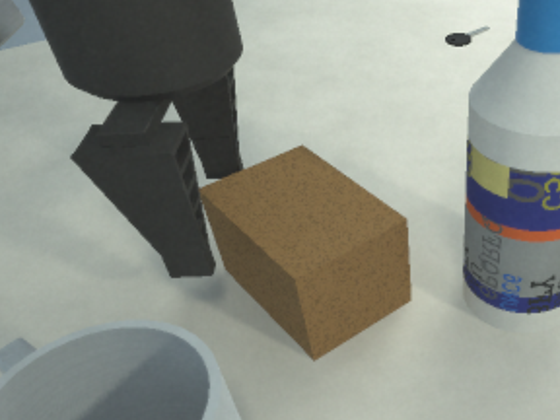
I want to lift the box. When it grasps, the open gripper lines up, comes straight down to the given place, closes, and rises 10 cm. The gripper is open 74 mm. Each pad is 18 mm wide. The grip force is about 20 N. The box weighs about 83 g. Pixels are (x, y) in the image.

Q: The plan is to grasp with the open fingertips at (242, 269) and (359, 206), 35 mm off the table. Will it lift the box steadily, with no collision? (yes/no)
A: yes
